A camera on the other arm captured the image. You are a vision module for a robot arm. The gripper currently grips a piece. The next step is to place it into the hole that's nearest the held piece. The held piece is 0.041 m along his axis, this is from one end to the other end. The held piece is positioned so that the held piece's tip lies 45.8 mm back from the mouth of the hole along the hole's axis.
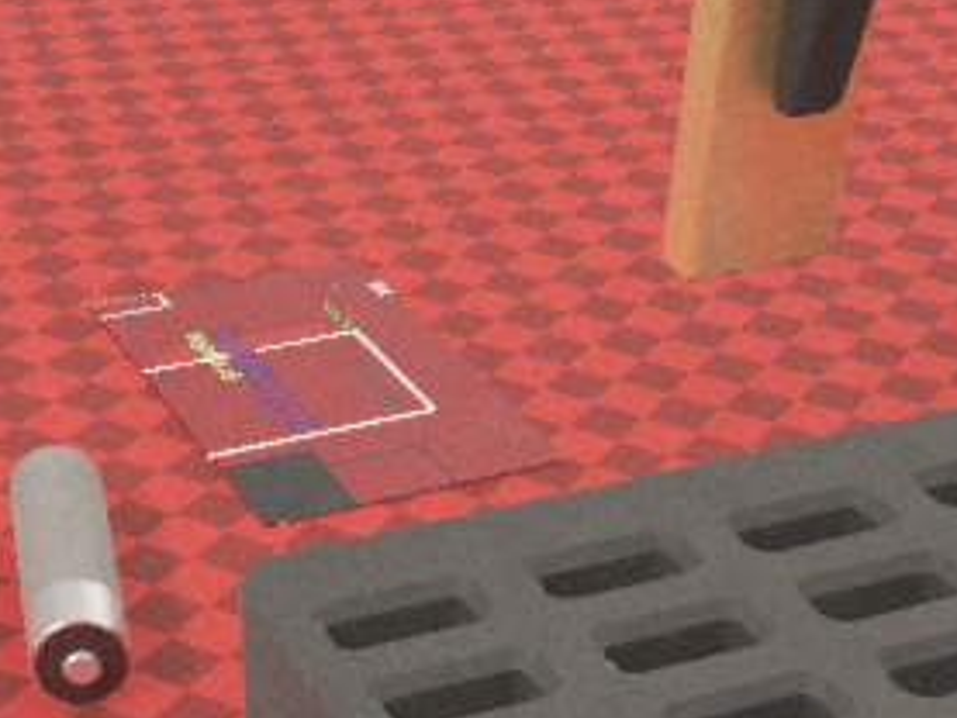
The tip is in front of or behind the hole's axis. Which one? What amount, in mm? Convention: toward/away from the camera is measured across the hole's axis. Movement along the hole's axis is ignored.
4.8 mm behind
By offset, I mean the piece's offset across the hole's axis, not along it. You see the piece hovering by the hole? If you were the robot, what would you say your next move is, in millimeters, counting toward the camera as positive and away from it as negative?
+4.8 mm
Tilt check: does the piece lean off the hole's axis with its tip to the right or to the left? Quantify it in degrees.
1° left
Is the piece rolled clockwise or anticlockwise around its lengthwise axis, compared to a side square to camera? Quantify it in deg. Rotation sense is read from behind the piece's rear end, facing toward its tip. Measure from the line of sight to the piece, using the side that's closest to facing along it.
35° anticlockwise
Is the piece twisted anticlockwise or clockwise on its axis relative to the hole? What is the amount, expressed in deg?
1° anticlockwise
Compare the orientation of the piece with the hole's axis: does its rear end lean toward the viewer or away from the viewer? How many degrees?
2° toward
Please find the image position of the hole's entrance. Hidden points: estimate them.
(682, 634)
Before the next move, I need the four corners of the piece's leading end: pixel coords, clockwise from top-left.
(664, 261), (799, 234), (825, 254), (689, 282)
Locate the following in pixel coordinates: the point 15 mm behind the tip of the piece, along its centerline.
(766, 120)
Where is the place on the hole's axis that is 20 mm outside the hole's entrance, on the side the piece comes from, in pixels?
(703, 488)
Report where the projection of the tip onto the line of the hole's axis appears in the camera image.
(733, 275)
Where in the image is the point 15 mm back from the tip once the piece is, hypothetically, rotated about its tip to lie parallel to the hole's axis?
(765, 118)
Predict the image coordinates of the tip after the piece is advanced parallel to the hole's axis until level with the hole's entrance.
(693, 614)
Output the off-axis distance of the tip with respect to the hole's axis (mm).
4.9
